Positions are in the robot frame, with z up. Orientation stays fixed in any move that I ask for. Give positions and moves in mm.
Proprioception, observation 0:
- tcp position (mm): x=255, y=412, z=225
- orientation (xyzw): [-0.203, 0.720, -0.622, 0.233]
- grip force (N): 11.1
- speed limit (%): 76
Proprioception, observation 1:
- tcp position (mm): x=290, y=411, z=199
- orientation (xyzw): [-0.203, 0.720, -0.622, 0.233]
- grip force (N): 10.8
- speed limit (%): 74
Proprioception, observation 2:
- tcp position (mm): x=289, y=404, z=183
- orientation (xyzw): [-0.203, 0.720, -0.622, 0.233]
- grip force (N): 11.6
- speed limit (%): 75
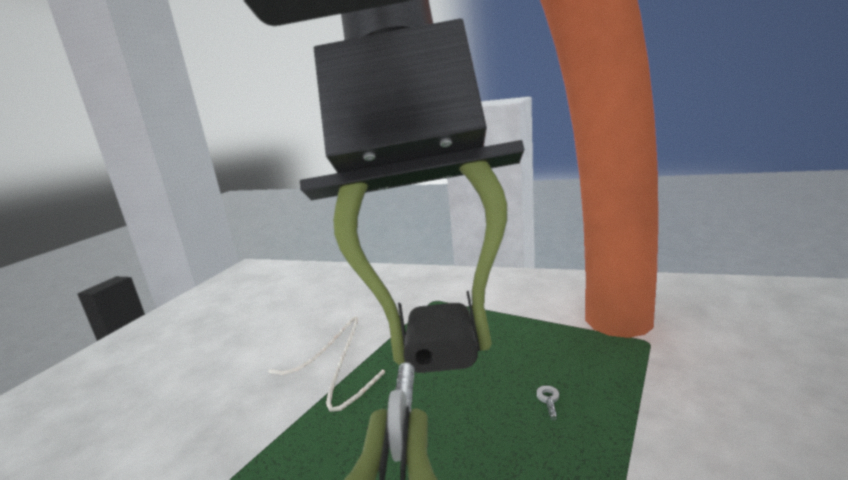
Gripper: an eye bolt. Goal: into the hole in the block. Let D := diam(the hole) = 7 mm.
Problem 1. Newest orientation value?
[-0.203, 0.720, -0.622, 0.233]
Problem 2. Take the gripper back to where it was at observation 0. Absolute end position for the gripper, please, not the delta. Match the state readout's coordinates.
x=255, y=412, z=225
